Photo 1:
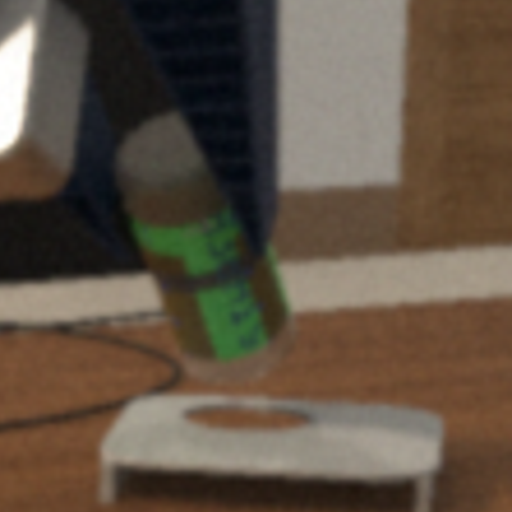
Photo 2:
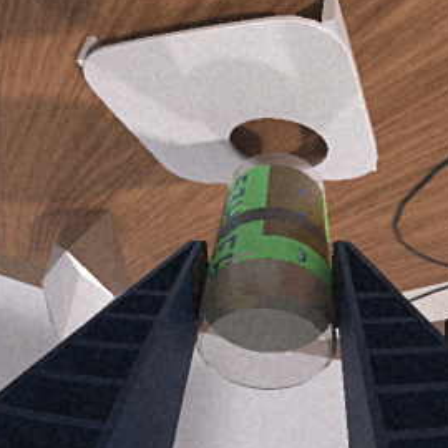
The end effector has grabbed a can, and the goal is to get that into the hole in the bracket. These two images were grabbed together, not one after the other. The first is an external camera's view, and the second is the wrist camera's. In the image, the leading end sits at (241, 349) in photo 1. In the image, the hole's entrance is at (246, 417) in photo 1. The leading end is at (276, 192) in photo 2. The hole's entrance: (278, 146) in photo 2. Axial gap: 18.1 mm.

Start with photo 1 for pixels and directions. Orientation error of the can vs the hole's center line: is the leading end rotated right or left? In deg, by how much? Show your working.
Leading end at (241, 349)
50 mm back along its center line: (191, 200)
If it were straight, that would be at (247, 158)
The difference has a component of 54.3 px left
At about 3.92 px/mm, that's 54.3 / 3.92 = 13.9 mm
Its rear end leans asin(13.9 / 50) = 16° that way, so its leading end points right
Answer: Right, 16°
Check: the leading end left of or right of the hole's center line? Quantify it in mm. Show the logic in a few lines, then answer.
Leading end at (241, 349), hole at (246, 417)
Gap along the axis ≈ 18.1 mm
Pushed straight in, it lands at (238, 417)
Its miss has a component of 8.0 px left
Scale that way ≈ 3.78 px/mm
Offset = 8.0 / 3.78 = 2.1 mm
Answer: Left, 2.1 mm
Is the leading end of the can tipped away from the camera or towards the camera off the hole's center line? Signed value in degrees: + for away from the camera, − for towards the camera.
30
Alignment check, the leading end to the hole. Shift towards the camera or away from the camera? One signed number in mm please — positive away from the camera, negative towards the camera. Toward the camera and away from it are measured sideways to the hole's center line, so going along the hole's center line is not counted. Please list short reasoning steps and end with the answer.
Photo 1: leading end at (241, 349), hole at (246, 417)
Photo 2: leading end at (276, 192), hole at (278, 146)
Let g be the gap along the axis, d the offset away from photo 1's camera, and s the offset to the right in photo 1
s ≈ -2.1 mm
In photo 1 it looks 17.6 mm out along the axis: 0.98 g + 0.21 d = 17.6
In photo 2 it looks 1.6 mm across the axis (right is positive): 0.45 d - 0.89 s = 1.6
Solving: g = 18.1 mm, d = -0.6 mm
Answer: 0.6
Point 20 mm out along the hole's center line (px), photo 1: (249, 342)
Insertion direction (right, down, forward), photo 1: [-0.03, 0.98, 0.19]
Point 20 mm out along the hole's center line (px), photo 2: (270, 199)
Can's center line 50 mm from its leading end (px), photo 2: (268, 298)
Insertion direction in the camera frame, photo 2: [0.11, -0.88, 0.45]
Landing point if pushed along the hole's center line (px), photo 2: (283, 145)
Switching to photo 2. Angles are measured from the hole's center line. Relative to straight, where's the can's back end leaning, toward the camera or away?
It's leaning toward the camera.
